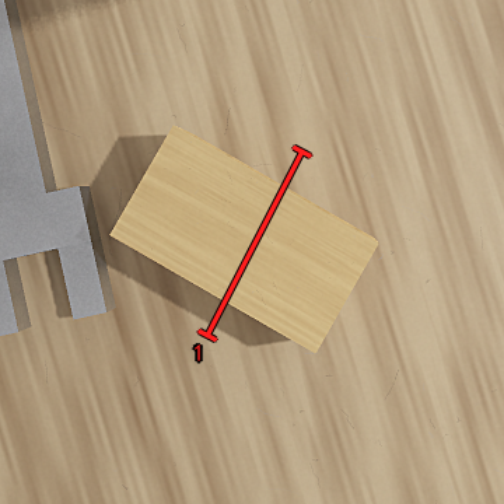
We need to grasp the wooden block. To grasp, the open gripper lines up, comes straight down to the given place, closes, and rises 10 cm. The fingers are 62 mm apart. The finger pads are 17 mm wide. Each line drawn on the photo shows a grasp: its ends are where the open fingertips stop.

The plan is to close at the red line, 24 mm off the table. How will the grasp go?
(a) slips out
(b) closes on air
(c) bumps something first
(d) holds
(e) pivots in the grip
d
